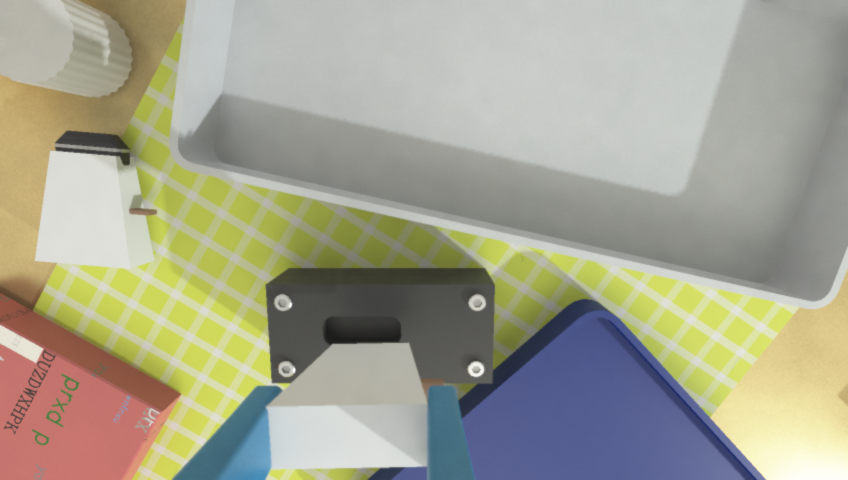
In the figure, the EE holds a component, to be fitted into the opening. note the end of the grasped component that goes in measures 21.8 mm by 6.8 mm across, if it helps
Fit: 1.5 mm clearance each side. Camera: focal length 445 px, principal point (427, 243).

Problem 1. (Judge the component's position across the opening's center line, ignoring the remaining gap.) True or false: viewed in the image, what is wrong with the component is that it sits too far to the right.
True
